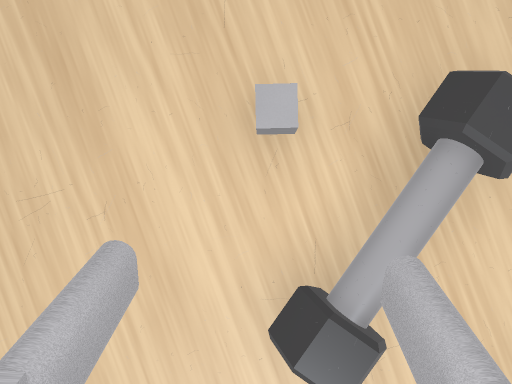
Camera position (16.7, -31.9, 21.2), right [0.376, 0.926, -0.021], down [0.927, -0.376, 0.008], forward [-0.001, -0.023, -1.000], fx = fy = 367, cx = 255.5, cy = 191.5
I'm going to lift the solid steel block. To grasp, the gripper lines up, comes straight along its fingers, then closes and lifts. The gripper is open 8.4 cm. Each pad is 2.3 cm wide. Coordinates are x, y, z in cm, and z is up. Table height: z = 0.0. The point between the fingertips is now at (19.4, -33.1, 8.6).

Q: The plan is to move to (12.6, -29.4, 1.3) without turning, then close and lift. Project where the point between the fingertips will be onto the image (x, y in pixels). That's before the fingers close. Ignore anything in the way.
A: (277, 102)

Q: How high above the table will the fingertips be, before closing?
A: 1.3 cm

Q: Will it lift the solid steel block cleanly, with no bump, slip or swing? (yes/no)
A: yes
